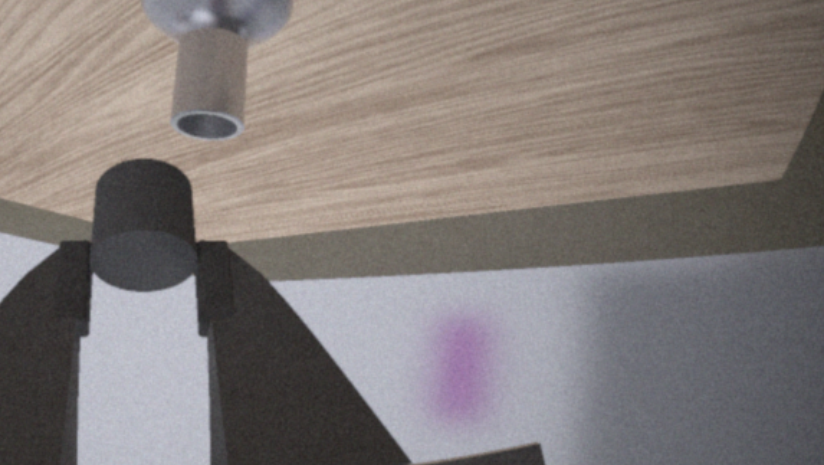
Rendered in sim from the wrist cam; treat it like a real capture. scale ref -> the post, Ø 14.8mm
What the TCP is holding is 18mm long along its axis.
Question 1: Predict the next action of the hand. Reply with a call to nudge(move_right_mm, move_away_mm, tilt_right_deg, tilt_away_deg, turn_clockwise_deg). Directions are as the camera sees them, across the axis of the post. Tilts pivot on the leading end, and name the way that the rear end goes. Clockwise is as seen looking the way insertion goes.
nudge(11.4, -9.8, -6, 26, 0)
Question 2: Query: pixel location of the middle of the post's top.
(207, 126)
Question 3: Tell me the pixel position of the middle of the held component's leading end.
(143, 192)
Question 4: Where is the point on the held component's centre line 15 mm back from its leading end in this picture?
(143, 249)
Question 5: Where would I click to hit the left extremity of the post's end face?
(169, 122)
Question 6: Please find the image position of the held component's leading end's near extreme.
(142, 157)
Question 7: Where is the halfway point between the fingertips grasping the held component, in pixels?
(143, 250)
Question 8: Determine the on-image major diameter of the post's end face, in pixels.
74 px
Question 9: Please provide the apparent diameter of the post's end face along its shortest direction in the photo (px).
30 px
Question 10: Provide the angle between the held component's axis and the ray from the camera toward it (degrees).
47.4°
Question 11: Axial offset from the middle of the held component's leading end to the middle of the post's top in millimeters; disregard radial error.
12.0 mm
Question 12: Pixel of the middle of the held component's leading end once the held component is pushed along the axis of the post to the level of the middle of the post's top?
(150, 139)
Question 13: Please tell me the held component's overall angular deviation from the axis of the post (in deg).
27.1°
